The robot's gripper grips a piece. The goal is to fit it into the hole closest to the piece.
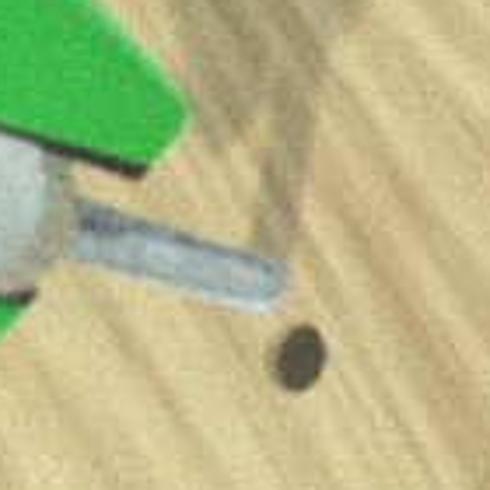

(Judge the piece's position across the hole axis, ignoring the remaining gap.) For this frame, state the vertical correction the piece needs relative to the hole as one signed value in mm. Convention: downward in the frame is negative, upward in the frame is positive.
-5.2 mm

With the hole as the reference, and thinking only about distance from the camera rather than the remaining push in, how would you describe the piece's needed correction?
Closer to the camera

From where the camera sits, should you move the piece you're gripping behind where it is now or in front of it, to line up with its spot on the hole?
In front

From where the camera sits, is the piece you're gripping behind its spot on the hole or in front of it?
Behind
